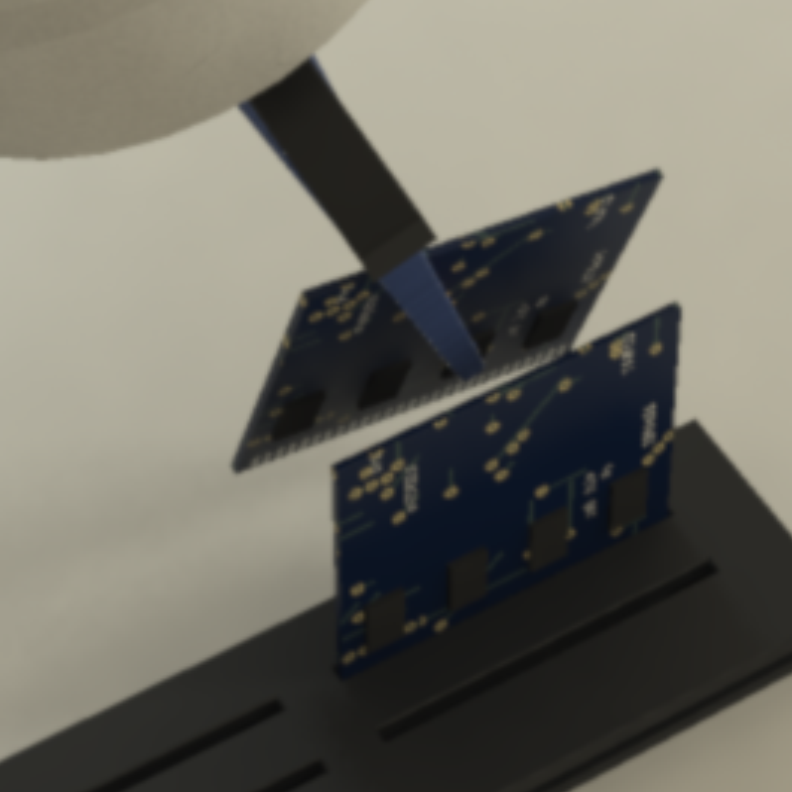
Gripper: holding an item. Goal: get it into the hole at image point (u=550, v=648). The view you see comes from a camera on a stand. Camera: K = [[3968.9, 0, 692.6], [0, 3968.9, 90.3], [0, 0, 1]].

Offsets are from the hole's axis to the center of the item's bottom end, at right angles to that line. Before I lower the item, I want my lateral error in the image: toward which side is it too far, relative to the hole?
The left.
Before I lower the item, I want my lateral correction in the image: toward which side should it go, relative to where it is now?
The right.
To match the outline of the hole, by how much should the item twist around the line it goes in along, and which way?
Anticlockwise, 2.8°.
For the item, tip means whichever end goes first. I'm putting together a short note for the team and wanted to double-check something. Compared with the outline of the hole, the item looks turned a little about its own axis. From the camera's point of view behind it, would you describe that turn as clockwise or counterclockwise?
Clockwise
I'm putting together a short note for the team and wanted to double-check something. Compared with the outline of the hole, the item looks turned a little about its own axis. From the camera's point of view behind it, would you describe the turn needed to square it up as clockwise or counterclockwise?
Counterclockwise
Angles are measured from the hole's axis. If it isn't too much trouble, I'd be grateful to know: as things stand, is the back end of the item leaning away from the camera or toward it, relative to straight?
Toward
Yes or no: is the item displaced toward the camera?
No
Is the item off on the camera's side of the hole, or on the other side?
the other side
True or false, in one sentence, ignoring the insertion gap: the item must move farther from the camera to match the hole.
False, it must not move farther from the camera.
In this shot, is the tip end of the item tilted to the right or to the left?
It's tilted to the left.
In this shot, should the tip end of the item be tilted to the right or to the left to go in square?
It should be tilted to the right.
